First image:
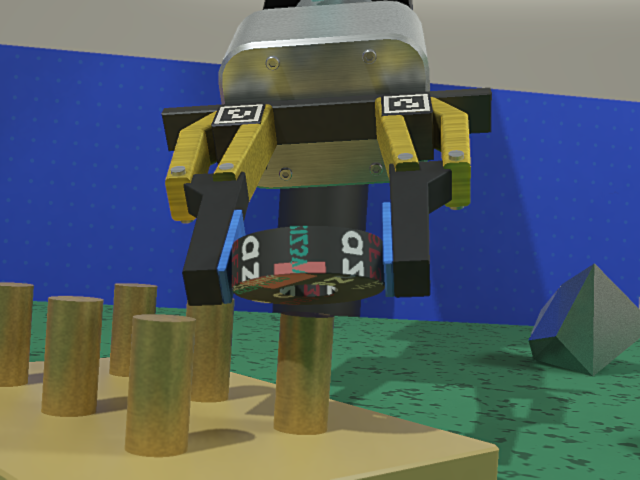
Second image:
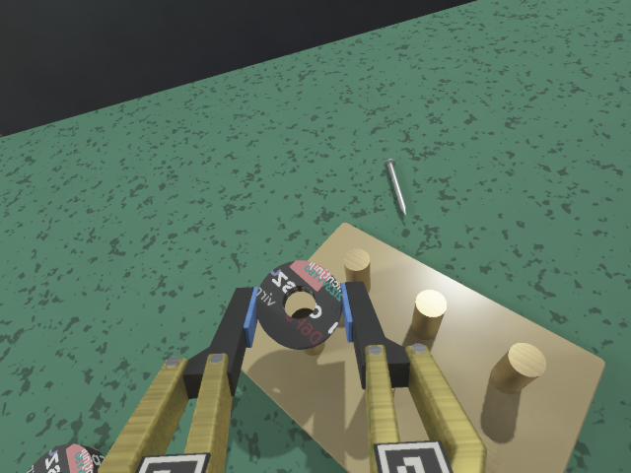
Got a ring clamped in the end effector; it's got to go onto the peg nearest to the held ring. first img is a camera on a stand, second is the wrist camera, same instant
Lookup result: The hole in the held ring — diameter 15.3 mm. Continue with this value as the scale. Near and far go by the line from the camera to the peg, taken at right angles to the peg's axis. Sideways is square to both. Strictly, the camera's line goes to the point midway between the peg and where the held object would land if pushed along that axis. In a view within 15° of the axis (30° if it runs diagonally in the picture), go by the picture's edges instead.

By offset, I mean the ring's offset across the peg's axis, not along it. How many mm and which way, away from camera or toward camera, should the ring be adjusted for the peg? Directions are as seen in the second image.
4.4 mm toward the camera.
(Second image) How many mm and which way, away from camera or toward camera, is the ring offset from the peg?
4.4 mm away from the camera.
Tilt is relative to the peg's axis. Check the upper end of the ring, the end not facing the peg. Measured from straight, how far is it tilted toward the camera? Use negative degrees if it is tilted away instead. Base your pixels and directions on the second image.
16°
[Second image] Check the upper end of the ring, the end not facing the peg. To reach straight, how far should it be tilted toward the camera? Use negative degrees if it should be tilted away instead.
-16°
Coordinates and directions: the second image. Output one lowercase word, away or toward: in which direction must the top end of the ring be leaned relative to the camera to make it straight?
away
